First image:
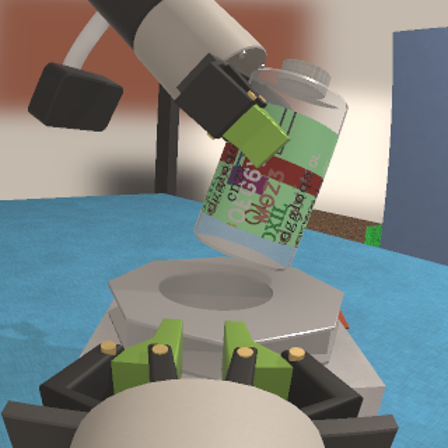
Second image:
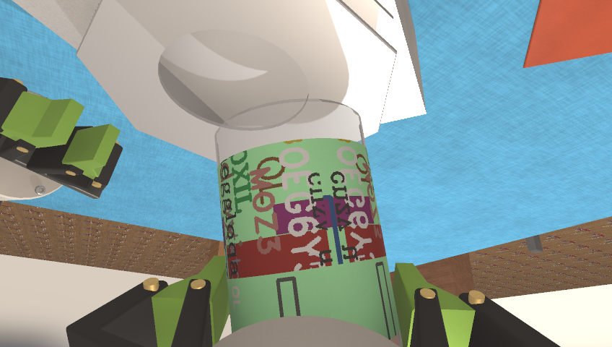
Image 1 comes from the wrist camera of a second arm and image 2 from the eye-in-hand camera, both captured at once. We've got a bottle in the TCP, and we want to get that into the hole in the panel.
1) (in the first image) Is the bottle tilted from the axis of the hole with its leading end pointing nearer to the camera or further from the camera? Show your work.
If it were straight, the bottle would be seen about 76° from end-on
It's seen about 81° from end-on
Its rear end leans 81 - 76 = 5° further from the camera, so its leading end points nearer to the camera
Final answer: nearer
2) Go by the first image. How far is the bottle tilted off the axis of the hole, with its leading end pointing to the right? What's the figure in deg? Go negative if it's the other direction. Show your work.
Leading end at (240, 251)
50 mm back along its center line: (272, 168)
If it were straight, that would be at (246, 162)
The difference has a component of 26.8 px to the right
At about 1.82 px/mm, that's 26.8 / 1.82 = 14.7 mm
Its rear end leans asin(14.7 / 50) = 17° that way, so its leading end points to the left
Final answer: -17
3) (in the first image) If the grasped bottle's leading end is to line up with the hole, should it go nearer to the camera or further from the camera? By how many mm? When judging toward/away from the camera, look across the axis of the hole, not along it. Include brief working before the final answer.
The first image: leading end at (240, 251), hole at (216, 288)
The second image: leading end at (288, 128), hole at (235, 89)
Let g be the gap along the axis, d the offset away from the first image's camera, and s the offset to the right in the first image
s ≈ 11.9 mm
In the first image it looks 21.3 mm out along the axis: 0.94 g + 0.33 d - 0.01 s = 21.3
In the second image it looks 22.9 mm across the axis (right is positive): 0.8 d + 0.6 s = 22.9
Solving: g = 15.9 mm, d = 19.7 mm
Final answer: nearer, 19.7 mm
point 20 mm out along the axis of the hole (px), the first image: (218, 251)
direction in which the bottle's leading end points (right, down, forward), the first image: [-0.34, 0.93, 0.13]
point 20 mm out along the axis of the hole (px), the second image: (228, 129)
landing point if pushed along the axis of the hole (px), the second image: (290, 97)
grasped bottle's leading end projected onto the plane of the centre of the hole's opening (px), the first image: (238, 278)
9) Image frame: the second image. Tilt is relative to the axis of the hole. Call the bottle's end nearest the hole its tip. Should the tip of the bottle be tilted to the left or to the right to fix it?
The tip should be tilted to the right.
